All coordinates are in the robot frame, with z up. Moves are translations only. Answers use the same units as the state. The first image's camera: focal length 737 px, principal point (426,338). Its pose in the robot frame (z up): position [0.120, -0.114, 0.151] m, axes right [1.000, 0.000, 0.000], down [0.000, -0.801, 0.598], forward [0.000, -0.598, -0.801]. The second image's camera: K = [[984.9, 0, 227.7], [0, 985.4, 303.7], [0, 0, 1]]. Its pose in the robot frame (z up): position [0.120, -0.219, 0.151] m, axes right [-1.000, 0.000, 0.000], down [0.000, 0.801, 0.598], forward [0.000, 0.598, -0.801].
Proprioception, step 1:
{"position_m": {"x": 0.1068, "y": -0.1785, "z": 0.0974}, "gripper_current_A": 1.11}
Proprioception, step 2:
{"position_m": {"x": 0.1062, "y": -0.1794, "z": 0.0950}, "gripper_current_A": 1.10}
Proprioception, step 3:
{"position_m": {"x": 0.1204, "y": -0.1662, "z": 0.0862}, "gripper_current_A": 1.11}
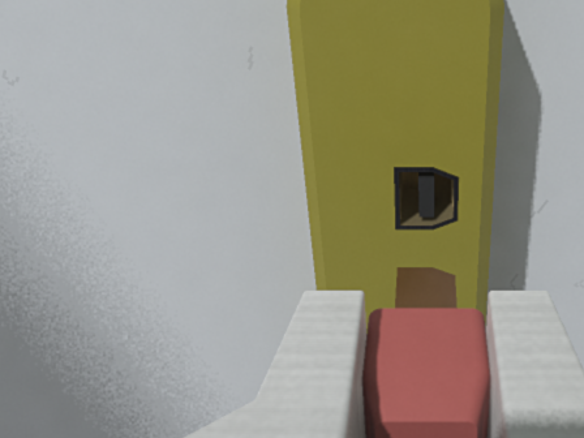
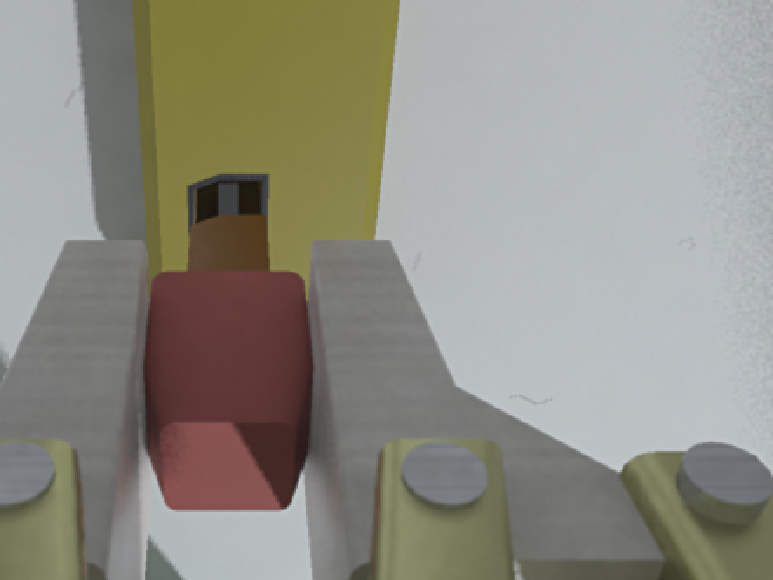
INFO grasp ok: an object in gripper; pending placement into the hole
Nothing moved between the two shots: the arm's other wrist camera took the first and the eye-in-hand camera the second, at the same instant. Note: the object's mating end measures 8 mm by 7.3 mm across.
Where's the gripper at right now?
{"x": 0.1204, "y": -0.1662, "z": 0.0862}
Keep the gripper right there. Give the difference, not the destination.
{"x": 0.0000, "y": 0.0000, "z": 0.0000}
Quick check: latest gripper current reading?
1.11 A
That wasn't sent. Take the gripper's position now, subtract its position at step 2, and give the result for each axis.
{"x": 0.0142, "y": 0.0132, "z": -0.0088}
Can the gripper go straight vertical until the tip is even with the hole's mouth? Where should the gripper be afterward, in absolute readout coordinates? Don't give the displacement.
{"x": 0.1204, "y": -0.1662, "z": 0.0704}
